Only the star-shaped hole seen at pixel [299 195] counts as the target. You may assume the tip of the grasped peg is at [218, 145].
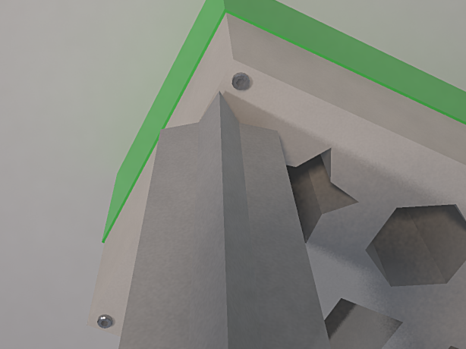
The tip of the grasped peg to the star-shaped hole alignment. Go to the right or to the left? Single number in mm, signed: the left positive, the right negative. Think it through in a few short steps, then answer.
Leading end at [218, 145], star-shaped hole at [299, 195]
Gap along the axis ≈ 2.6 mm
Pushed straight in, it lands at [218, 141]
Its miss has a component of 70.5 px to the left
Scale that way ≈ 2.93 px/mm
Offset = 70.5 / 2.93 = 24.1 mm
=> -24.1
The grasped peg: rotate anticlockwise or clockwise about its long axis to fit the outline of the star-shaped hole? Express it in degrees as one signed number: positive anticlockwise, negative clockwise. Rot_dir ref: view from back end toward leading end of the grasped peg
-26
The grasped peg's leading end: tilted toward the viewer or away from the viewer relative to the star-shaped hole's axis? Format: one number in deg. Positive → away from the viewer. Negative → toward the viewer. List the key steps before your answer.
If it were straight, the grasped peg would be seen about 31° from end-on
It's seen about 27° from end-on
Its back end leans 31 - 27 = 4° toward the viewer, so its leading end points away from the viewer
=> 4
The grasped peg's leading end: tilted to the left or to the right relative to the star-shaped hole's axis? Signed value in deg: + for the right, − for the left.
1
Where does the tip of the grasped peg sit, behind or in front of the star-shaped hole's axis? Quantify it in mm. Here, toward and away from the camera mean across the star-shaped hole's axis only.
26.7 mm in front
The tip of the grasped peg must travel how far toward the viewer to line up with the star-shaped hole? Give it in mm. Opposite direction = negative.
-26.7
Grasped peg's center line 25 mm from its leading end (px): [219, 184]
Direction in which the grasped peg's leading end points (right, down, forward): [0.02, -0.32, 0.95]
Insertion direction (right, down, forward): [0.00, -0.38, 0.93]
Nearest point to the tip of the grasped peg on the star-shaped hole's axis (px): [300, 199]
